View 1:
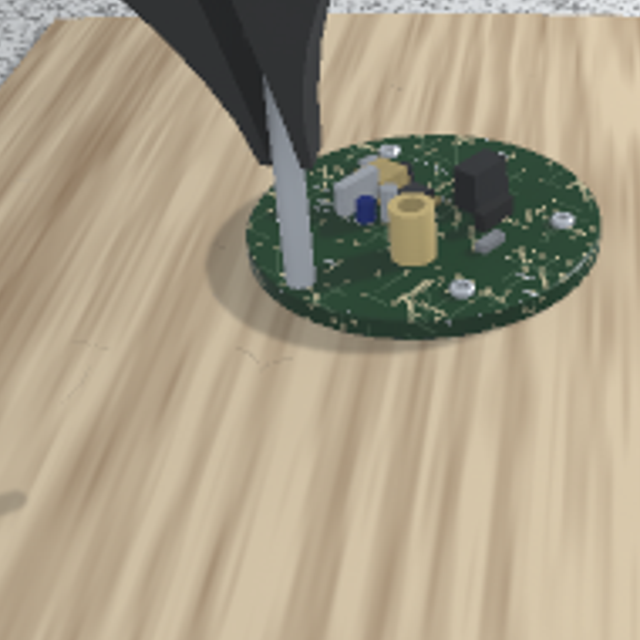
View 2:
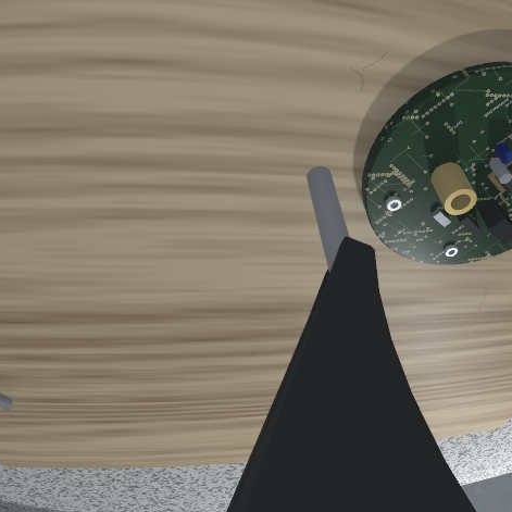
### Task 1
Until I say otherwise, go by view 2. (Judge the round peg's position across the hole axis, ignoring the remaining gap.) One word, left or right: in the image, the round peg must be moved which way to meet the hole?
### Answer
right

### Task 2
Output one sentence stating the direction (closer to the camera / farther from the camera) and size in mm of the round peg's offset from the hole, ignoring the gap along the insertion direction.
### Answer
The round peg is 33.9 mm closer to the camera.

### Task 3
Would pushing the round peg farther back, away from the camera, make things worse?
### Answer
No

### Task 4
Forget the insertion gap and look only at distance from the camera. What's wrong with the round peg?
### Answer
Too close to the camera.
